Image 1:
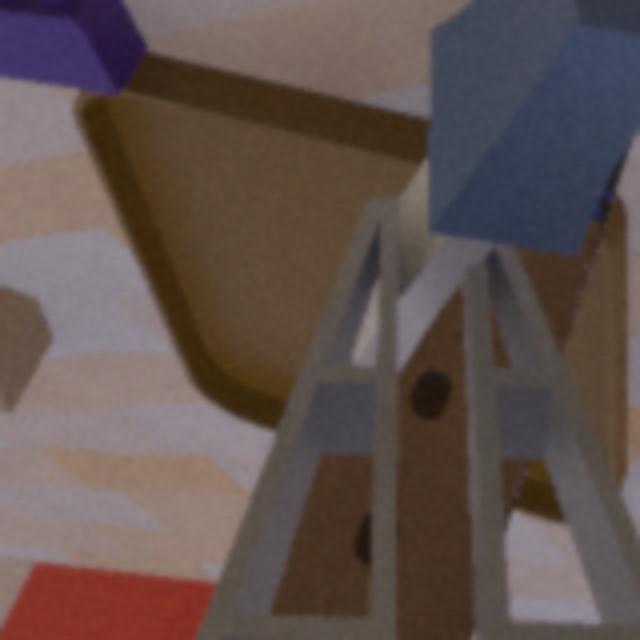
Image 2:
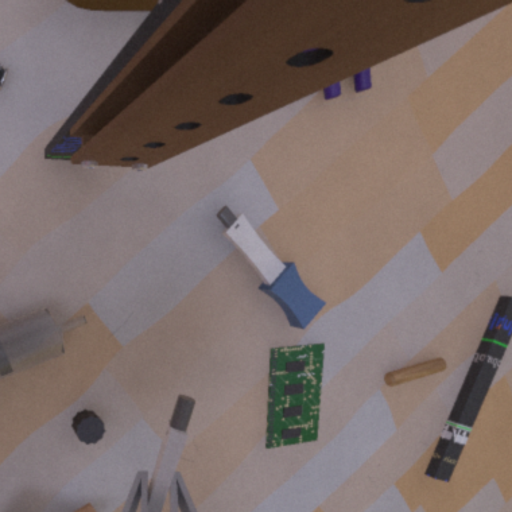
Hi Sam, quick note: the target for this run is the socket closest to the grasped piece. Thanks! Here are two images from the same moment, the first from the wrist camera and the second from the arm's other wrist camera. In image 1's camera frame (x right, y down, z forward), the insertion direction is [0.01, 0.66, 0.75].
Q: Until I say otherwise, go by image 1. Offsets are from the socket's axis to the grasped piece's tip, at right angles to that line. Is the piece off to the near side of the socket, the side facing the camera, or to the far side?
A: near
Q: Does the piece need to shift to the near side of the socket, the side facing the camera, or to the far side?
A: far
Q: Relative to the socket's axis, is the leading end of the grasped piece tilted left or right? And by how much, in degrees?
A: Left, 16°
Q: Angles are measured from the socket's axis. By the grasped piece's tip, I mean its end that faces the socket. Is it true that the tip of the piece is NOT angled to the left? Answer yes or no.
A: no
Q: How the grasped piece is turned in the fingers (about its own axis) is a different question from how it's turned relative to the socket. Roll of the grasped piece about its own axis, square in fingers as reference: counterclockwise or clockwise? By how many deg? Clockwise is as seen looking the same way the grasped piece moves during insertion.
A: Clockwise, 1°
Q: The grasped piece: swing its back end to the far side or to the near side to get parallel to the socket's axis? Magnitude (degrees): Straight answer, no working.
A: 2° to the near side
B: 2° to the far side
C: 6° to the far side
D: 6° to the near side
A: C
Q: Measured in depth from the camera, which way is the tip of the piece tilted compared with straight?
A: Away from the camera
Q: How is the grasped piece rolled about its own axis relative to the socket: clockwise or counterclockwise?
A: Counterclockwise
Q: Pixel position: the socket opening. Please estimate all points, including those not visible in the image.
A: [376, 538]
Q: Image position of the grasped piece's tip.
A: [357, 338]
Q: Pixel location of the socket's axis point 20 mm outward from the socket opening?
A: [375, 485]
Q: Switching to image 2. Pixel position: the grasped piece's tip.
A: [187, 398]
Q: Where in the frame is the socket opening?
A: [187, 126]
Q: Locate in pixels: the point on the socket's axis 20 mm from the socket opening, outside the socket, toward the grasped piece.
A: [185, 211]
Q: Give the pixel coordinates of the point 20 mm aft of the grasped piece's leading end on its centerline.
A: [166, 463]
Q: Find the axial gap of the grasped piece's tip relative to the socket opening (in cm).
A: 6.9 cm
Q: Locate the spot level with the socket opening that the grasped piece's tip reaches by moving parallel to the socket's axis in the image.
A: [194, 123]
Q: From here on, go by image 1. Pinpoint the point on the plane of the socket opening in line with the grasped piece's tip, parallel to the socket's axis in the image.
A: [366, 557]
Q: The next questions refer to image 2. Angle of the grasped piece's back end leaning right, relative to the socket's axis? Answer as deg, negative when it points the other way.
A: -16
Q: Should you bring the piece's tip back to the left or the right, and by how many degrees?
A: The left, 16°
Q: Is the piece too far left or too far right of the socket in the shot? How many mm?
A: Right, 2 mm
